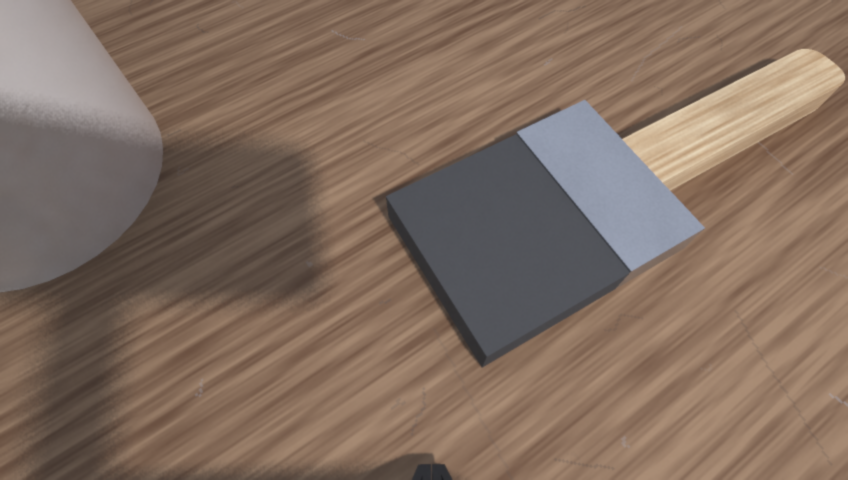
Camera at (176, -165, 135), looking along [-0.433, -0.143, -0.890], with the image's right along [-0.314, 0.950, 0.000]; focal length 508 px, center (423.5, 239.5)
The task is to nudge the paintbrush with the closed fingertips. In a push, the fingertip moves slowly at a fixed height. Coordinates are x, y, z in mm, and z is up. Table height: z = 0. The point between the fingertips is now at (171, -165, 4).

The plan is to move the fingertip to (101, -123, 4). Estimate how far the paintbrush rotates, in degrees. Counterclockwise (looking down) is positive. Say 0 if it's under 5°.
0

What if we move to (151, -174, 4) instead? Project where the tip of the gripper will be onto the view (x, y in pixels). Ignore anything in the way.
(421, 382)
